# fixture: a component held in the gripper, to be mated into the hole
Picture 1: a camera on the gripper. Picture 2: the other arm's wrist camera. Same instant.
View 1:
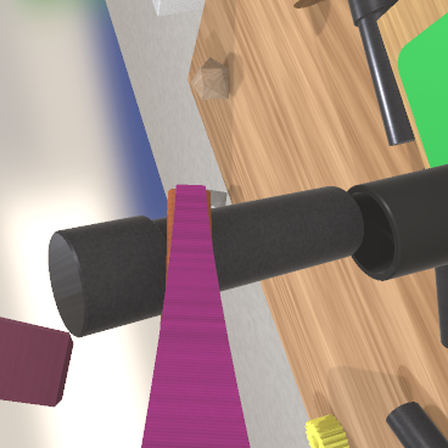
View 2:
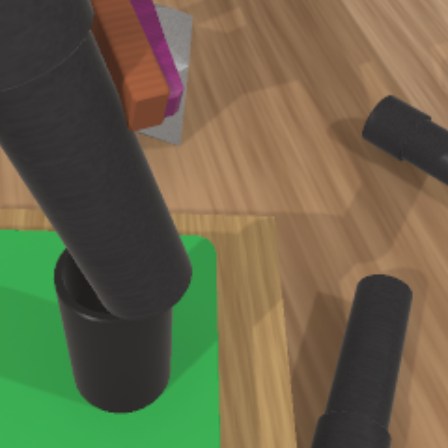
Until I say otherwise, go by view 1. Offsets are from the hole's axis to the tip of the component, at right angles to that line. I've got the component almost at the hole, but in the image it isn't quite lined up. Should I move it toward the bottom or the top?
bottom
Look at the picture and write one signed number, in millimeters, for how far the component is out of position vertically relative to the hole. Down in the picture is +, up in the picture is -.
-5 mm
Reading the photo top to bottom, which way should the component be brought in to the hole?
Toward the bottom
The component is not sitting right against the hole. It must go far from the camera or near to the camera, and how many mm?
Near to the camera, by 7 mm.
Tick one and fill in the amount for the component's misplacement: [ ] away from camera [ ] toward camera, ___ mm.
Away from camera, 7 mm
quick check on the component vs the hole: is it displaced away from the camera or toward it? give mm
away from the camera, 7 mm
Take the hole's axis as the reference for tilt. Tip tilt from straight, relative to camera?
17° away from the camera.
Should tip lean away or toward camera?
toward
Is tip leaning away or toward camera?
away
